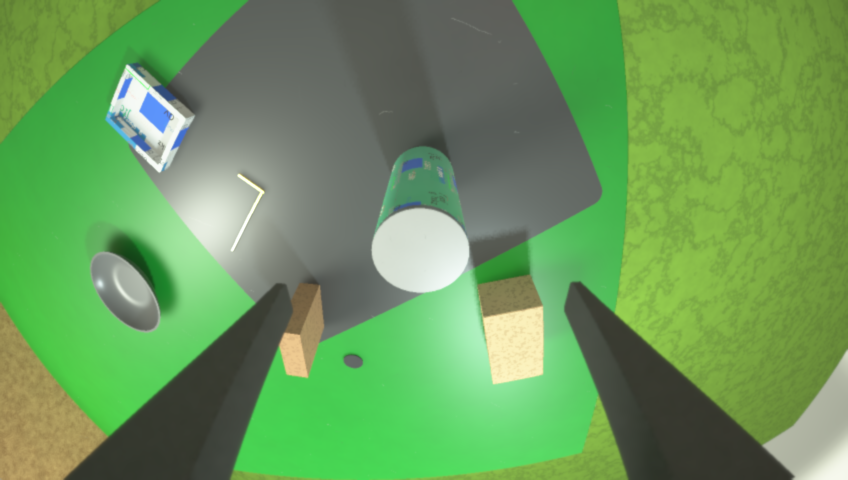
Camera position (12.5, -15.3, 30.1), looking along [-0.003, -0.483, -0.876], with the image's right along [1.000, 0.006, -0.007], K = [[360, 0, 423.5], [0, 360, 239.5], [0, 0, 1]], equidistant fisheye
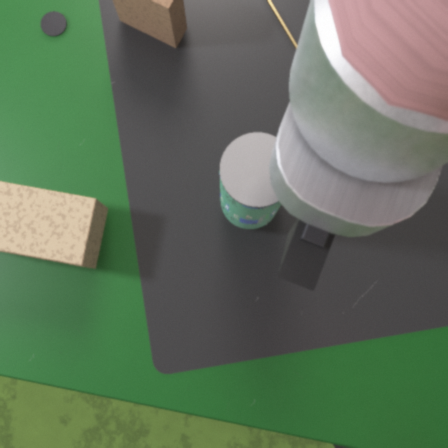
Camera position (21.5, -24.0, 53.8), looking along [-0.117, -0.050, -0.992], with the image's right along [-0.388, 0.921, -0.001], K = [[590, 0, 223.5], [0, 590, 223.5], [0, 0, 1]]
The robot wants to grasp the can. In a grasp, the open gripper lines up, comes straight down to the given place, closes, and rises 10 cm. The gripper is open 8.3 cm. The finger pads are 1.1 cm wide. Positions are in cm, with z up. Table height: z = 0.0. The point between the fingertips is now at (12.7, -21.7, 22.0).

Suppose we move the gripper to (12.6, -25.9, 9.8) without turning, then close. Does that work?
Yes.
